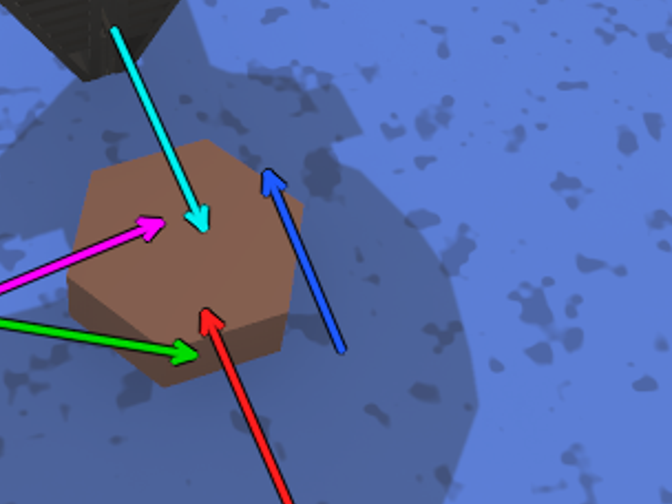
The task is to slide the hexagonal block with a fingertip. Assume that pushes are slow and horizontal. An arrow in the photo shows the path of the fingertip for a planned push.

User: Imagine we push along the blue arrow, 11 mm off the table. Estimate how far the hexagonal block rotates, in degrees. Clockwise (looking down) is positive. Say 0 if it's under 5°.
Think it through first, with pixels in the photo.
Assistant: The push goes from (341, 349) to (267, 173).
In the photo, it goes mostly up.
The center of mass is at (185, 260). Projected to the push's height, it's at (186, 253).
The push's line passes right of the center of mass.
Pushing up, right of the center of mass, turns it counterclockwise.
Answer: -23
